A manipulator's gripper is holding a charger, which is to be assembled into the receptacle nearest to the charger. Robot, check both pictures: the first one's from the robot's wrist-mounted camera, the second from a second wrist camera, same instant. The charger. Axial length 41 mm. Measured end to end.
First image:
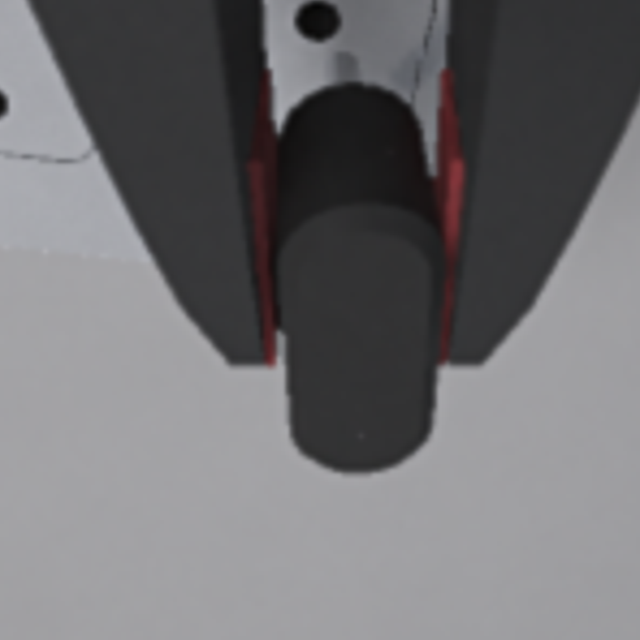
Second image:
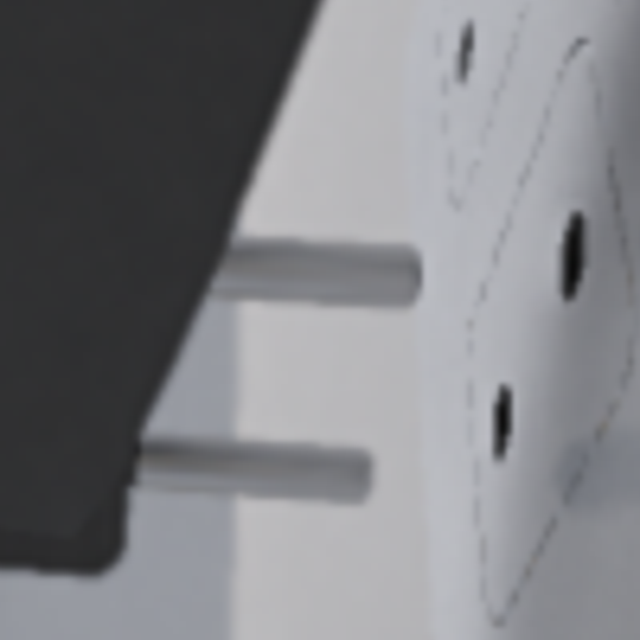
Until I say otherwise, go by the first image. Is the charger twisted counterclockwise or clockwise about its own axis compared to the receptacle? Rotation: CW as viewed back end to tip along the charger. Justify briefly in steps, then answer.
Across its tip, its midline runs from (325, 130) to (358, 129)
Matched to the receptacle, that would run from (326, 128) to (358, 131)
So it's rolled about 10° counterclockwise
Answer: counterclockwise
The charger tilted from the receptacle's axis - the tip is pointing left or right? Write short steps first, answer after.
Tip at (342, 130)
30 mm back along its center line: (356, 293)
If it were straight, that would be at (347, 291)
The difference has a component of 9.9 px right
At about 9.58 px/mm, that's 9.9 / 9.58 = 1.0 mm
Its back end leans asin(1.0 / 30) = 2° that way, so its tip points left
Answer: left
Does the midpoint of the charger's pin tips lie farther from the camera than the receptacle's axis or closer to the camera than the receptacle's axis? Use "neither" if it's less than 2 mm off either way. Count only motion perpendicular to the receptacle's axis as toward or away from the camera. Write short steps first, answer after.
The first image: tip at (342, 130), receptacle at (307, 84)
The second image: tip at (392, 383), receptacle at (534, 345)
Let g be the gap along the axis, d the offset away from the first image's camera, and s the offset to the right in the first image
s ≈ 4.5 mm
In the first image it looks 5.7 mm out along the axis: 0.52 g + 0.85 d - 0.03 s = 5.7
In the second image it looks 9.0 mm out along the axis: 0.97 g + 0.16 d - 0.18 s = 9.0
Solving: g = 10.0 mm, d = 0.8 mm
Answer: neither
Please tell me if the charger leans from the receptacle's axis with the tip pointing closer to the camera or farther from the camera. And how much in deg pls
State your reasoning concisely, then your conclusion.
If it were straight, the charger would be seen about 34° from end-on
It's seen about 35° from end-on
Its back end leans 35 - 34 = 1° farther from the camera, so its tip points closer to the camera
Answer: closer, 1°
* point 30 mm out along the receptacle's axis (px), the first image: (304, 226)
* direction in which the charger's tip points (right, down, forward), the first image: [-0.06, -0.66, 0.75]
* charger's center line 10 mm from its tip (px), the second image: (246, 373)
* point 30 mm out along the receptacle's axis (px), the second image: (109, 307)
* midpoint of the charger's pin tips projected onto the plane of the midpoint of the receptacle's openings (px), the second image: (540, 397)
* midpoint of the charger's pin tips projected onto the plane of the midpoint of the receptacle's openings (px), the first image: (341, 88)
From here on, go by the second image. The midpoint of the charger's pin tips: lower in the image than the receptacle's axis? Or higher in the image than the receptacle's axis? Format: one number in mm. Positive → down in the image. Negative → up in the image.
+3.6
